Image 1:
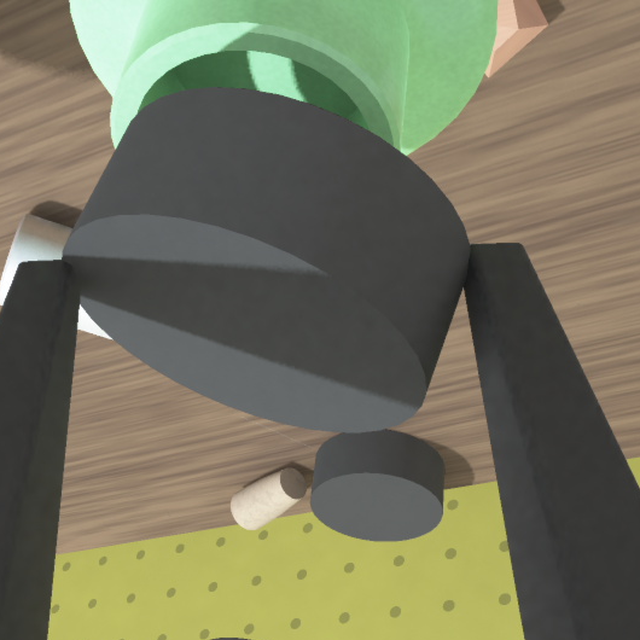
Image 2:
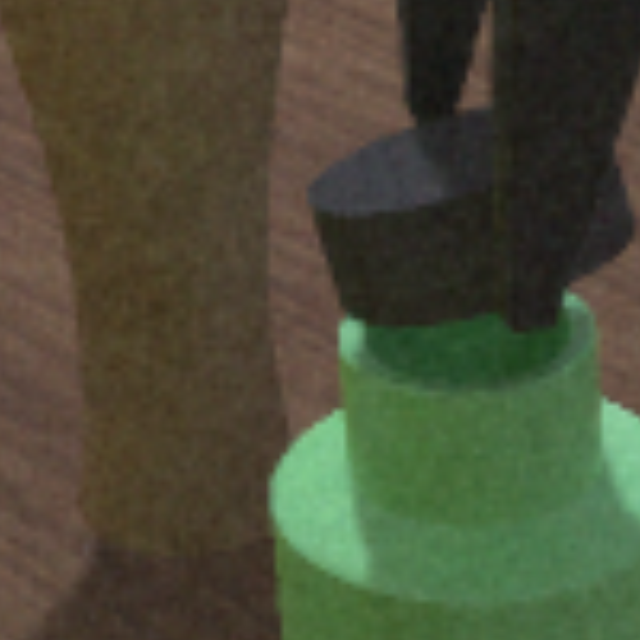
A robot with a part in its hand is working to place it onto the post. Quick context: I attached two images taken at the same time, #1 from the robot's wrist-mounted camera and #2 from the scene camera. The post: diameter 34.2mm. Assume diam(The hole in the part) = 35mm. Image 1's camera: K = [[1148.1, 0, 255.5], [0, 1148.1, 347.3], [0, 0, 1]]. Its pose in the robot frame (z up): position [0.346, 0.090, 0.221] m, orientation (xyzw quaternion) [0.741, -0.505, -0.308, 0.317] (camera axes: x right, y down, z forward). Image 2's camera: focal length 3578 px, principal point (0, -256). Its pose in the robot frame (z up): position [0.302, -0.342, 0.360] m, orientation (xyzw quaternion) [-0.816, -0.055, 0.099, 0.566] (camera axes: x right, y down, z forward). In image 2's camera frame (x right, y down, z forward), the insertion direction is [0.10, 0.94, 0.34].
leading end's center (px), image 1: (292, 214)
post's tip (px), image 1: (252, 149)
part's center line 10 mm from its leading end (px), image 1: (259, 290)
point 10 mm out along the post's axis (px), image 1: (240, 209)
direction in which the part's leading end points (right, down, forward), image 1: [0.36, -0.84, 0.41]
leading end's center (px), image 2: (488, 266)
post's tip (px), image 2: (466, 328)
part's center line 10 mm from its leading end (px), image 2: (466, 194)
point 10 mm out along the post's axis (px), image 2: (462, 261)
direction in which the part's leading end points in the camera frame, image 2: [0.31, 0.94, 0.12]
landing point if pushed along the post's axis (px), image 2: (493, 348)
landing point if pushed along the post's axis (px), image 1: (304, 139)
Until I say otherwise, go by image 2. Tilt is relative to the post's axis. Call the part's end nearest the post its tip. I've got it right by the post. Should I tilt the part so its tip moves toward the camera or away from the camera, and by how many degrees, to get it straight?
Tip away from the camera, 11°
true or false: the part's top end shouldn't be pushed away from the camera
true
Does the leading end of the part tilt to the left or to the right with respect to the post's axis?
right
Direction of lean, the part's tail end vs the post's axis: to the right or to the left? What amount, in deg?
left, 13 degrees
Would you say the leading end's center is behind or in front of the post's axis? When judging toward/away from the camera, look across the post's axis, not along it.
in front
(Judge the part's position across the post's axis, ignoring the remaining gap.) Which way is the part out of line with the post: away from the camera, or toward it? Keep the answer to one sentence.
It is out of line toward the camera.
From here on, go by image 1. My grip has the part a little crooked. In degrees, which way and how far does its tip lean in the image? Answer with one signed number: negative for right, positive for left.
-12°
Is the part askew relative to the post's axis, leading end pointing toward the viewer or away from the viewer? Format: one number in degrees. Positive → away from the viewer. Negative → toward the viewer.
-13
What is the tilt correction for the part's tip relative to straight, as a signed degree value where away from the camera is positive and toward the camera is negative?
+13°
